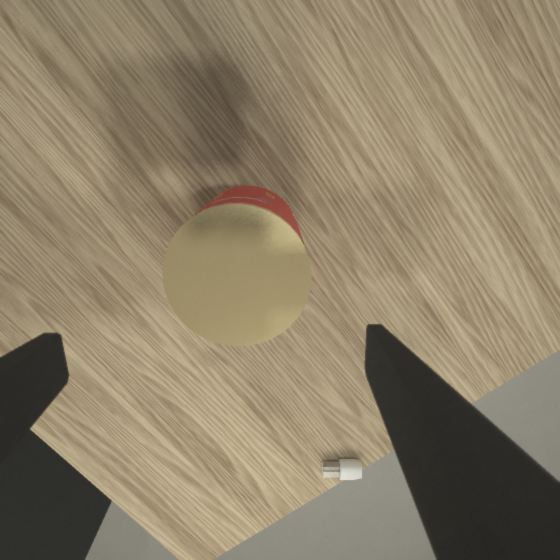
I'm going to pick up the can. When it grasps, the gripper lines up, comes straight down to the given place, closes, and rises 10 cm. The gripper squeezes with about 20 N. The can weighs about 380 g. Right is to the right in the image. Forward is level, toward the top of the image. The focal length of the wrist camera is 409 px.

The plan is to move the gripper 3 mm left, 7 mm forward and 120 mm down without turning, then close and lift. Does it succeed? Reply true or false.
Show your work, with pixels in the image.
Open fingertips: (164, 238) and (313, 234)
Their height above the table: 83 mm
Way in: clear.
The fingers overlap it by 27 mm from their tips.
Width at the pads: 71 mm
Once gripped, the pads press on it about 10° from head-on.
Weight: about 380 g
Center of mass: (244, 252), 15 mm horizontally from the middle of where it's gripped
The pads can hold that.
Answer: true
